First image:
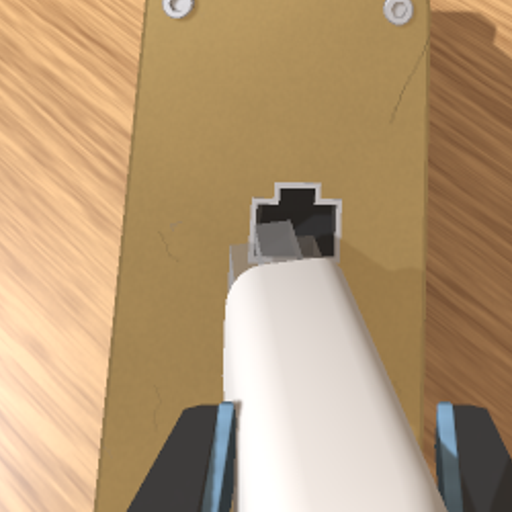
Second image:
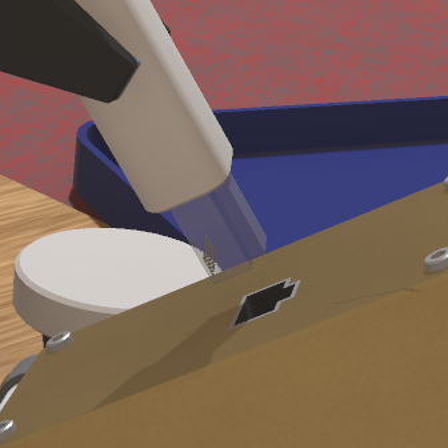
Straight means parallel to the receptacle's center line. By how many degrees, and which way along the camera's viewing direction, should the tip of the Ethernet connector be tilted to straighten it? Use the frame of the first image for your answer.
2° toward the camera
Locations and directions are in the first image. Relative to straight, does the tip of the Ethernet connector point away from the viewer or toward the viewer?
away
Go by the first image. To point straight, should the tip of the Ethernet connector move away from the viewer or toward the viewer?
toward
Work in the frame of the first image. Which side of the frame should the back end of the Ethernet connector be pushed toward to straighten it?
Left
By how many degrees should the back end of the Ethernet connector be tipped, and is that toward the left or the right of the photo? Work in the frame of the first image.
11°, toward the left.
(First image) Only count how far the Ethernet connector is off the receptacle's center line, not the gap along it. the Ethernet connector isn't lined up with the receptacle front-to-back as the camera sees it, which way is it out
back, away from the camera
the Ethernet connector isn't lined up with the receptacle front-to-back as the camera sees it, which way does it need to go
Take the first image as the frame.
forward, toward the camera
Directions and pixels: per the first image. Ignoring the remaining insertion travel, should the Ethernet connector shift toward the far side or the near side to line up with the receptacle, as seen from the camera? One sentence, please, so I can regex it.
It should shift toward the near side.
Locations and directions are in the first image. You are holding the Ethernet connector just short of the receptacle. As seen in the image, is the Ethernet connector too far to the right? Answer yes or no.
No
